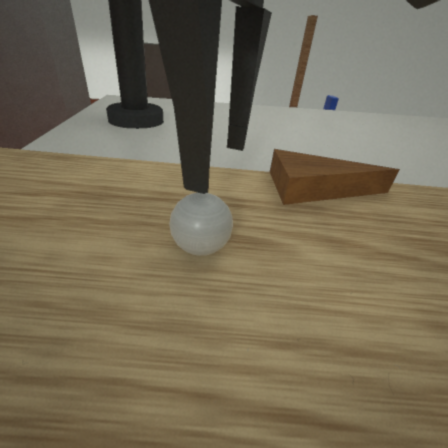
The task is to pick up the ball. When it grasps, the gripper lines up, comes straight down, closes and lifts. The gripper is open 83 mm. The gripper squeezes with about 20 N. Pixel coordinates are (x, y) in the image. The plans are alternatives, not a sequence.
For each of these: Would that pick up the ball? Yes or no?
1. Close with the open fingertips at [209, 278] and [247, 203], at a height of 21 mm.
No
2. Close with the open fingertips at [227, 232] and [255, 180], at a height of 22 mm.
No
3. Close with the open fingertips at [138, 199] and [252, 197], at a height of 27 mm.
No
